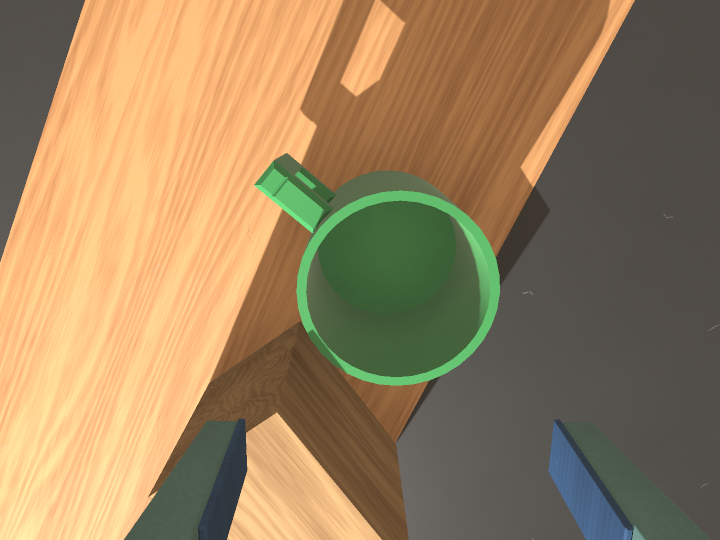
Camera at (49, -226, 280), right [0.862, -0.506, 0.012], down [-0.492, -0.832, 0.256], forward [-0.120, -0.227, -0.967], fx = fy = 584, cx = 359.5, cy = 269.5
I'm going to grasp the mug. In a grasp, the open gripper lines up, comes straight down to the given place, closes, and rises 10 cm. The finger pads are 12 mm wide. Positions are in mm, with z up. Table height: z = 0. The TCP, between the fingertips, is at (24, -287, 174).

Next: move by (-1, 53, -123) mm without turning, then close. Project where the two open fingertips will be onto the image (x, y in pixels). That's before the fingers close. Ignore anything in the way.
(225, 167) and (386, 168)

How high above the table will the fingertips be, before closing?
51 mm

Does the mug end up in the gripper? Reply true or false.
false

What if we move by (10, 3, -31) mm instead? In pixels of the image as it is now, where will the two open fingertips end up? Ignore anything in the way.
(295, 351) and (541, 353)

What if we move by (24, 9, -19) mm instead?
(327, 318) and (599, 320)

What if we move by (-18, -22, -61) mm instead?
(270, 418) and (465, 418)

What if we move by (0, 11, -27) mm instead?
(239, 348) and (494, 349)

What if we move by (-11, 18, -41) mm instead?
(199, 326) and (433, 328)

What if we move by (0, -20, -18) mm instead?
(305, 467) and (562, 468)

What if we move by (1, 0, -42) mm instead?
(275, 358) and (502, 360)
